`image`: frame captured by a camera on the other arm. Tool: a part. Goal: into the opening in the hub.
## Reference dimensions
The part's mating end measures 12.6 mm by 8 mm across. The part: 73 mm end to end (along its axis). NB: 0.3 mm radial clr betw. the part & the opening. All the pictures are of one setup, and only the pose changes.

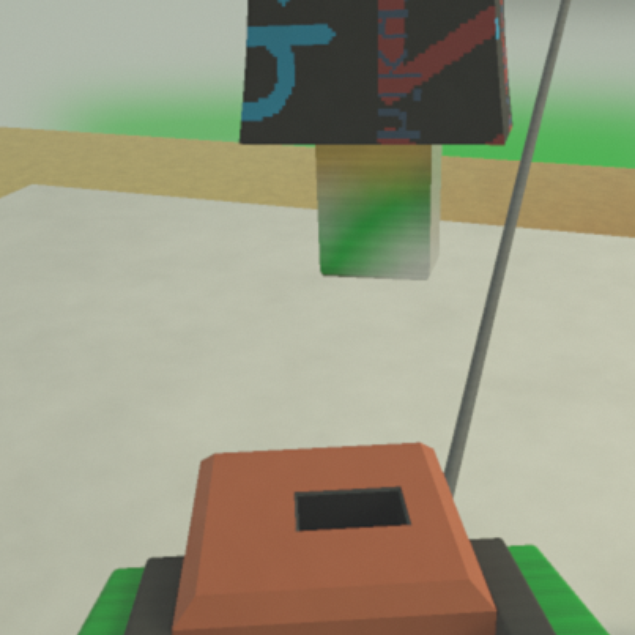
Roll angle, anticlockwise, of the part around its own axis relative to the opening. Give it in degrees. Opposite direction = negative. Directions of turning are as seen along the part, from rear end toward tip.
-18
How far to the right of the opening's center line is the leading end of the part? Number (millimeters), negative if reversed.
+4.0
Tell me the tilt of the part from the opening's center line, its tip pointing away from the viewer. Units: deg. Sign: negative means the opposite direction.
+1
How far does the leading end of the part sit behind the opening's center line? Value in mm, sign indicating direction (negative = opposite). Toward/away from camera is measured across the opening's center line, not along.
+4.5
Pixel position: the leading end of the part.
(380, 268)
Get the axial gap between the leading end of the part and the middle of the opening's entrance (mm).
29.7

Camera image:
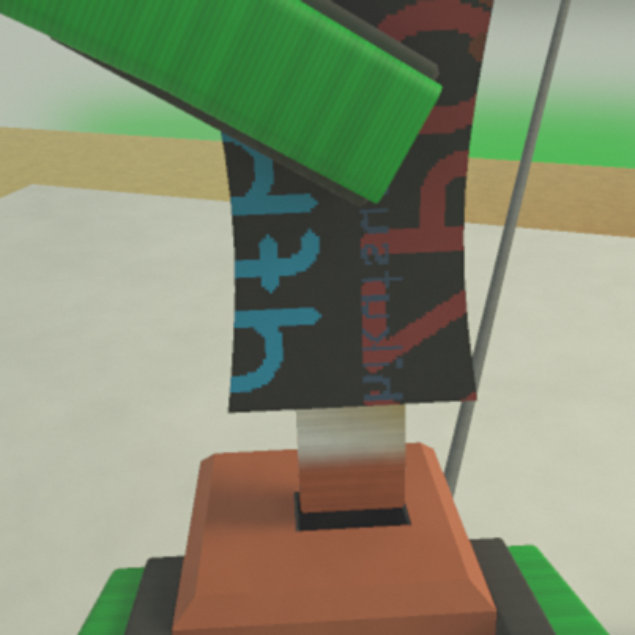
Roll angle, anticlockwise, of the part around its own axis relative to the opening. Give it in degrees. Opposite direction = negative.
0
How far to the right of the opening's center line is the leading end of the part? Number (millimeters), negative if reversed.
0.0
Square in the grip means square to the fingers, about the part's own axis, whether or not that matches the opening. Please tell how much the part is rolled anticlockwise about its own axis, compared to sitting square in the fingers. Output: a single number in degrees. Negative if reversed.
0
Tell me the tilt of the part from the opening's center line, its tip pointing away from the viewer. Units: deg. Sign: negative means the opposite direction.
0
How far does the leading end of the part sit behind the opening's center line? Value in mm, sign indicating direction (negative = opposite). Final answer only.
0.0
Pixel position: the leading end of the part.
(350, 494)
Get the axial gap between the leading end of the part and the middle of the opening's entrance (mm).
2.0
